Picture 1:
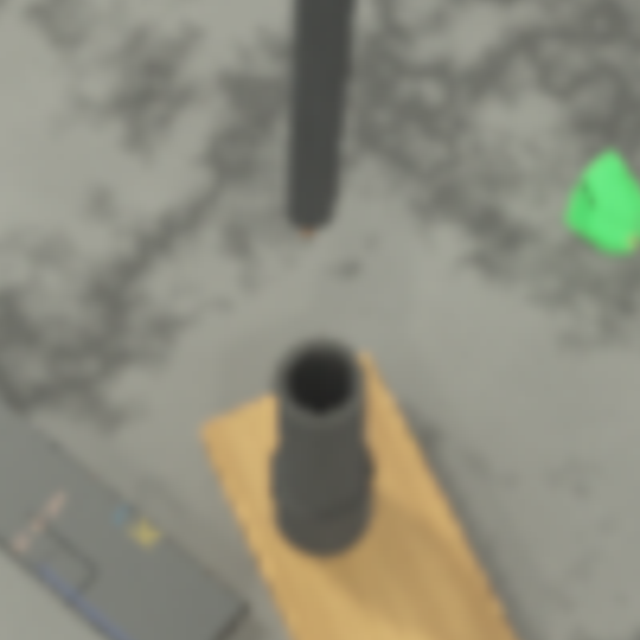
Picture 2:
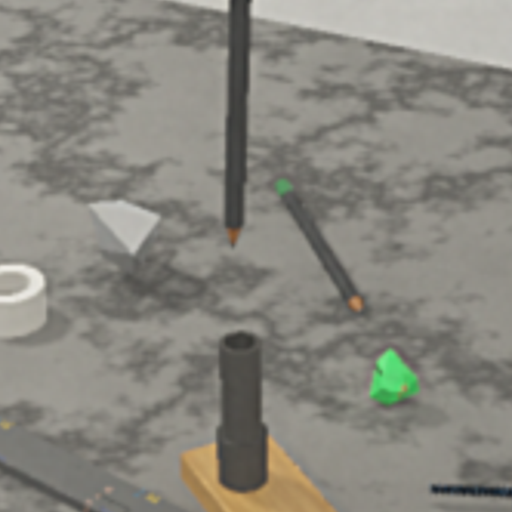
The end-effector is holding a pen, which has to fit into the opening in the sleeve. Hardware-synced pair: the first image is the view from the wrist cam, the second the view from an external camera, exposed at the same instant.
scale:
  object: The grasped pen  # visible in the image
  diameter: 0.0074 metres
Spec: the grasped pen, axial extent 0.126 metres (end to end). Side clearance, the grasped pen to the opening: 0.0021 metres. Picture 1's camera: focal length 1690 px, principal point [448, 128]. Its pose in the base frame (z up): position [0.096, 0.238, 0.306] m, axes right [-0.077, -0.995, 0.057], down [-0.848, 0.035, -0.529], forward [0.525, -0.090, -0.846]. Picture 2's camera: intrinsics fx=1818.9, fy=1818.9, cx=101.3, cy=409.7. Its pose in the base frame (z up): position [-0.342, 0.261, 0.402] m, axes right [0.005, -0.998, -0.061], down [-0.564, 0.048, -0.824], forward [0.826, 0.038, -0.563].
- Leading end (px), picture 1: [307, 237]
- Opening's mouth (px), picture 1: [320, 381]
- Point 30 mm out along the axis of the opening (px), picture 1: [319, 296]
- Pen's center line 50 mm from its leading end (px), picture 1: [321, 51]
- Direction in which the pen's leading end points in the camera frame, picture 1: [-0.10, 0.50, 0.86]
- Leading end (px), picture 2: [233, 247]
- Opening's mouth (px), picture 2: [240, 341]
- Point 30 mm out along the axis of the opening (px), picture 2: [238, 268]
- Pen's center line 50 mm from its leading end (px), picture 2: [237, 118]
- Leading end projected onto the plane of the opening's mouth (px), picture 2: [235, 331]
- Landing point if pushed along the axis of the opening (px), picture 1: [310, 338]

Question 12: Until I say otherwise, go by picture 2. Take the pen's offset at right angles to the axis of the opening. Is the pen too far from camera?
Yes

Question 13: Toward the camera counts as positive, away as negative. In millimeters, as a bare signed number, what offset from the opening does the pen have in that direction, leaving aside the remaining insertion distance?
-7.3

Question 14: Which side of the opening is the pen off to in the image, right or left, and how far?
Left, 1.7 mm

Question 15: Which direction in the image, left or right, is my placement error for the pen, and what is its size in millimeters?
Left, 1.7 mm

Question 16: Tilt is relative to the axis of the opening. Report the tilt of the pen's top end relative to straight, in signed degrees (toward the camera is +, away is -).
+2°

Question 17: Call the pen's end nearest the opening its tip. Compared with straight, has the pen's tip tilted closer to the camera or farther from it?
Farther from the camera.

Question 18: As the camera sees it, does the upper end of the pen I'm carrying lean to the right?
Yes

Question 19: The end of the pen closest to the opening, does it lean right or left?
It leans left.

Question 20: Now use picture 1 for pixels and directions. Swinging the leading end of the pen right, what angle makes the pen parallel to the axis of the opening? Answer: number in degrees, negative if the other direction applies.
3

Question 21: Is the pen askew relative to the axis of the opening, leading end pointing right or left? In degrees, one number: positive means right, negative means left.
-3

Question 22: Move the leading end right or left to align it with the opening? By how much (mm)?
Right, 1.5 mm
